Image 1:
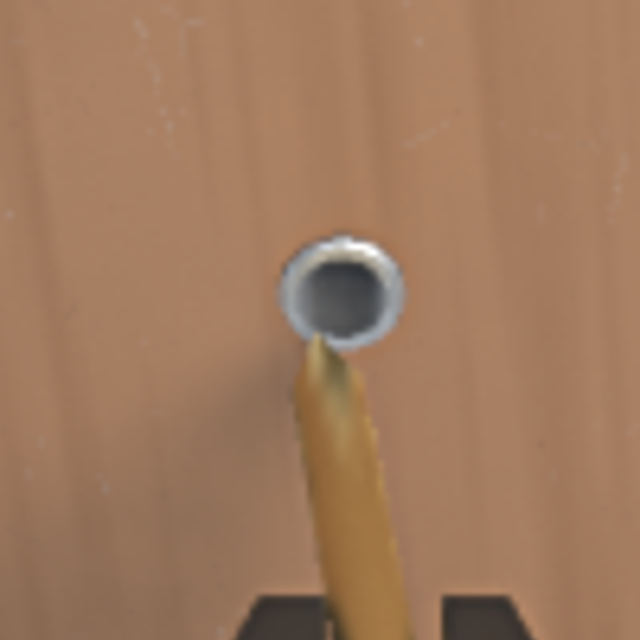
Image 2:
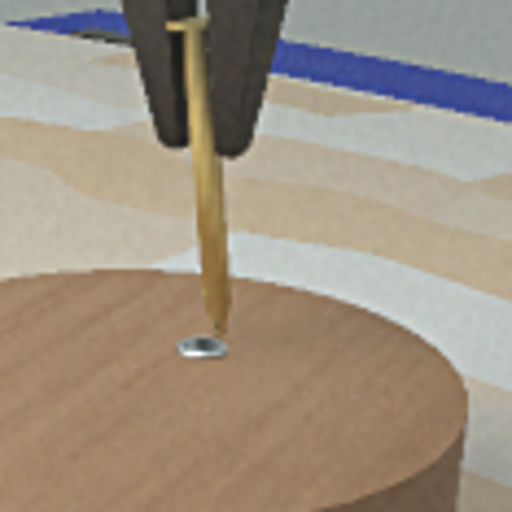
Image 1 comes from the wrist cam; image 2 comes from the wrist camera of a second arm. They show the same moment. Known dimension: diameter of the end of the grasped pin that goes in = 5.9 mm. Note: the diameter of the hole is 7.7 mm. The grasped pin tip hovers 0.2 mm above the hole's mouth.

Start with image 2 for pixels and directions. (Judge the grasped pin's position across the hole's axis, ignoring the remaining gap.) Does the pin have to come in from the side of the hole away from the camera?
Yes

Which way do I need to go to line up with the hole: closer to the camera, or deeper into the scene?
Closer to the camera.

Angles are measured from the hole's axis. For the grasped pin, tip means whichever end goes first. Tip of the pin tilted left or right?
Right

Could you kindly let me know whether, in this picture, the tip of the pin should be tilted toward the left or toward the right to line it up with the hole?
The tip should be tilted toward the left.

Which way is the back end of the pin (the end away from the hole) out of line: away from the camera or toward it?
Away from the camera

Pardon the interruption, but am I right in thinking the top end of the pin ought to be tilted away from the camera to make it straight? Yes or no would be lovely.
No
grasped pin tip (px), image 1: x=318, y=338
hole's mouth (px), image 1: x=342, y=298
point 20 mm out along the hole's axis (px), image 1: x=339, y=427
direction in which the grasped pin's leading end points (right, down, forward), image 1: [-0.11, -0.41, 0.91]
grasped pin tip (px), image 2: x=220, y=341
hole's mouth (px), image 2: x=202, y=345
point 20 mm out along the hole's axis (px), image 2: x=205, y=252
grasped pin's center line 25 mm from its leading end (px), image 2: x=211, y=224
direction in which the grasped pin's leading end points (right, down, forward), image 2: [0.08, 0.91, 0.40]
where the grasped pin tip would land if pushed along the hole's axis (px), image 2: x=220, y=341
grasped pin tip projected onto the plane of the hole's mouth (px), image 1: x=318, y=337

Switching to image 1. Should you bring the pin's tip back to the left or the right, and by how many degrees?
The right, 6°
